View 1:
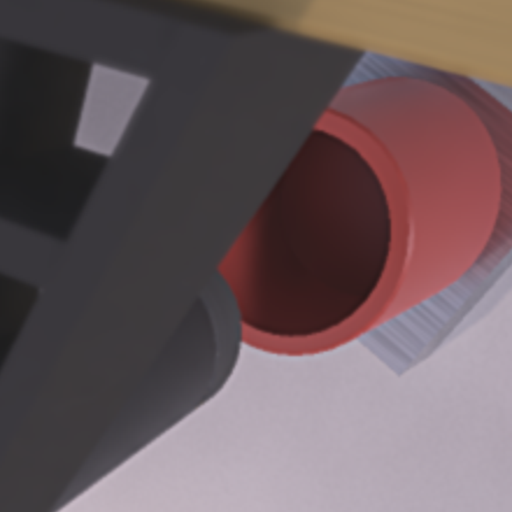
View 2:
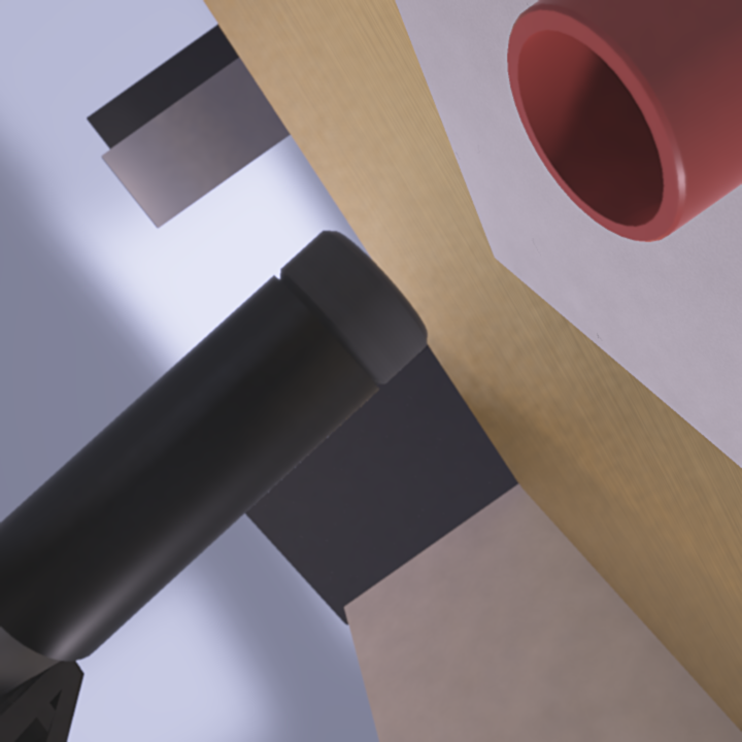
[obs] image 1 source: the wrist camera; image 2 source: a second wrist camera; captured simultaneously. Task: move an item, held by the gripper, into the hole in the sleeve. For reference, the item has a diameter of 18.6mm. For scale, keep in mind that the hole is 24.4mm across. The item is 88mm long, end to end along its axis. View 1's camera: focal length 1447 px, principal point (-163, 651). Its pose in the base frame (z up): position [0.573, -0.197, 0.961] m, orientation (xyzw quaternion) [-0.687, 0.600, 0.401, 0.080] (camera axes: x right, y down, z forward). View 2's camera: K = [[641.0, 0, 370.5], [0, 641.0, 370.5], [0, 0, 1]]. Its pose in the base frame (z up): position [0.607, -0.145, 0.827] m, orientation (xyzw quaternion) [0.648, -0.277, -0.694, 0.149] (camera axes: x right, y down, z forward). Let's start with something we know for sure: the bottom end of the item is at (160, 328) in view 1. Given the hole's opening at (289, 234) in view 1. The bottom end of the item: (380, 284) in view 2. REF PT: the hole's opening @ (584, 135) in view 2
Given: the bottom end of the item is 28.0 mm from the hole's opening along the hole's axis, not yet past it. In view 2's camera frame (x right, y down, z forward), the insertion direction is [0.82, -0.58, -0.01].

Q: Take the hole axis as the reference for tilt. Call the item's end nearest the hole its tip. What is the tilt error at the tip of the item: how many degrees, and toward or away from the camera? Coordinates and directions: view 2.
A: 3° away from the camera

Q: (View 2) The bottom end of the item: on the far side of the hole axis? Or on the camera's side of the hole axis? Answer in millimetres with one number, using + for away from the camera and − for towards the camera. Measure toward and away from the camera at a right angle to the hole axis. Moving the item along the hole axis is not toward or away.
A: 5.3

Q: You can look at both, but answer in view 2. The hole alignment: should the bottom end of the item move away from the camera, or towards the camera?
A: towards

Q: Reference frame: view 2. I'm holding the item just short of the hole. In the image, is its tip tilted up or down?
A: Up

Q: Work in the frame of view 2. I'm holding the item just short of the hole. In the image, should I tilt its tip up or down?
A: Down
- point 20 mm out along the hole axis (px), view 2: (439, 237)
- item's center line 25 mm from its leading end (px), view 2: (227, 424)
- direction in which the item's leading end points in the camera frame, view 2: [0.74, -0.68, 0.04]
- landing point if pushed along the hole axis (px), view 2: (569, 150)
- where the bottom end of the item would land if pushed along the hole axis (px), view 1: (275, 277)

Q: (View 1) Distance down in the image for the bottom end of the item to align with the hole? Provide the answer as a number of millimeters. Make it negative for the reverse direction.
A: -4.1

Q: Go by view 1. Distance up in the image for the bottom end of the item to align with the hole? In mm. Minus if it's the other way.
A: 4.1
